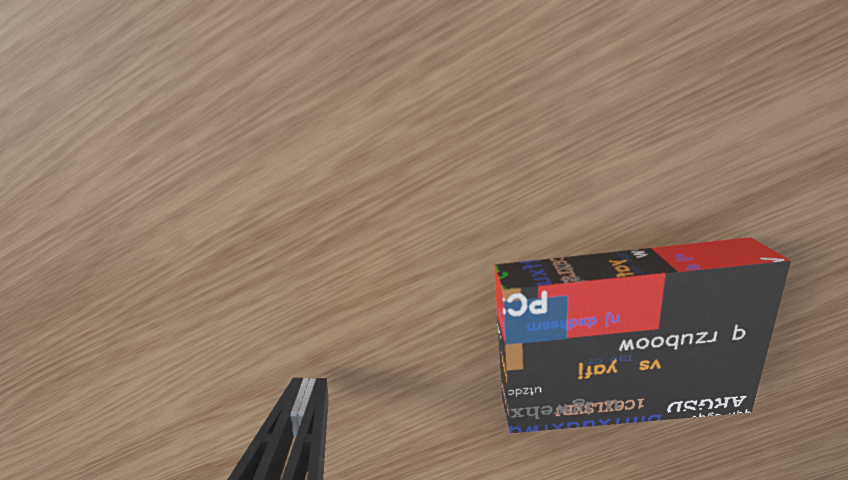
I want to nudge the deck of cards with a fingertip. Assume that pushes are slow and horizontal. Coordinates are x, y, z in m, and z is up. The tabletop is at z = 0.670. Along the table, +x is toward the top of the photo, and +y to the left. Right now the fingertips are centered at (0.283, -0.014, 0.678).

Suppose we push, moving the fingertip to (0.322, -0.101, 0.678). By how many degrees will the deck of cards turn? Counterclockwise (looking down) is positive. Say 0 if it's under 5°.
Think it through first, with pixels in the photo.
The push goes from (311, 388) to (569, 295).
In the photo, it goes mostly right.
The center of mass is at (625, 339).
The push's line passes above the center of mass.
Pushing right, above the center of mass, turns it clockwise.
Answer: -20
